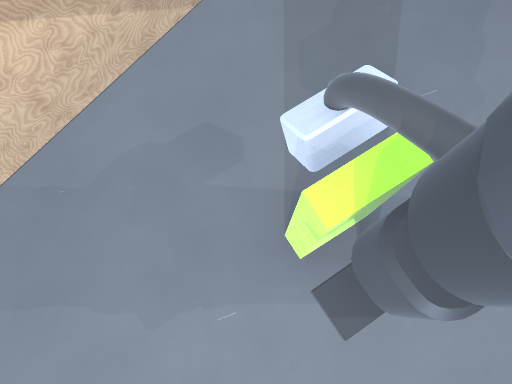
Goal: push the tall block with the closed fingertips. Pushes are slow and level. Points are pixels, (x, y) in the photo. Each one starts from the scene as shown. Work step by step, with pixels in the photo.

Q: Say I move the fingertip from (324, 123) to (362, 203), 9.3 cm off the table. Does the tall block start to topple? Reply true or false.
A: Center of mass: (341, 207)
The push is 9.3 cm up, and the edge of the base is 0.9 cm past the center of mass.
Tipping takes table friction over about 0.1, and most tables have more.
Answer: true

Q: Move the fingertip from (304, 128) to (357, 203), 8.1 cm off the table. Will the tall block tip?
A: Center of mass: (341, 207)
The push is 8.1 cm up, and the edge of the base is 0.9 cm past the center of mass.
Tipping takes table friction over about 0.1, and most tables have more.
Answer: Yes
